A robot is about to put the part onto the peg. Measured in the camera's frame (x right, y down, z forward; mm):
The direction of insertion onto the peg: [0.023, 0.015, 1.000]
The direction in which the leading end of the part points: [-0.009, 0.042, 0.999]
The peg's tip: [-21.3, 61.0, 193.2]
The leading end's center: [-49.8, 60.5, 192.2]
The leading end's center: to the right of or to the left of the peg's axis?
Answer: left

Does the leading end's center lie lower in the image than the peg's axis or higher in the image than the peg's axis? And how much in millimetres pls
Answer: 0 mm

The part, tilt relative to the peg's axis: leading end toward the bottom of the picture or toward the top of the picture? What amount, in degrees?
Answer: down, 2°

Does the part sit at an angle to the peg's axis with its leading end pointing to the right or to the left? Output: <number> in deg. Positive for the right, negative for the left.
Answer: -2
